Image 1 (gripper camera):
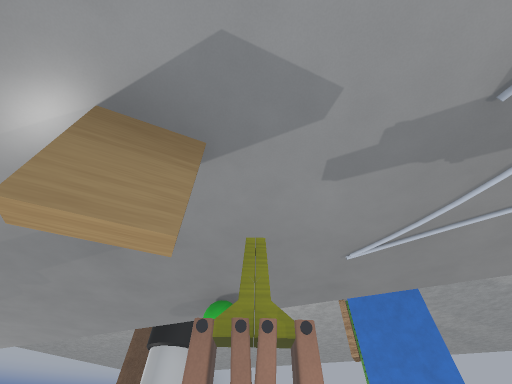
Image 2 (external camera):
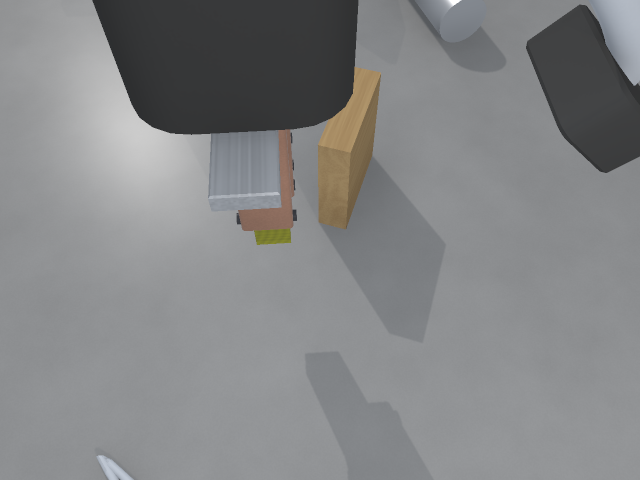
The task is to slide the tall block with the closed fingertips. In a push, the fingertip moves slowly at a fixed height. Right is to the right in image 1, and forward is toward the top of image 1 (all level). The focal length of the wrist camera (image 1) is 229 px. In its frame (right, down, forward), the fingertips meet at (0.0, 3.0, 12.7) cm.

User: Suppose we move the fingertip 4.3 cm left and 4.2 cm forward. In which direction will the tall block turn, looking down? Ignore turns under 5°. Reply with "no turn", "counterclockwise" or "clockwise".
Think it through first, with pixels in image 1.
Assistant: The push goes from (255, 245) to (154, 190).
In image 1, it goes mostly left.
The center of mass is at (129, 173). Projected to the push's height, it's at (119, 190).
The push's line passes above the center of mass.
Pushing left, above the center of mass, turns it counterclockwise.
Answer: counterclockwise
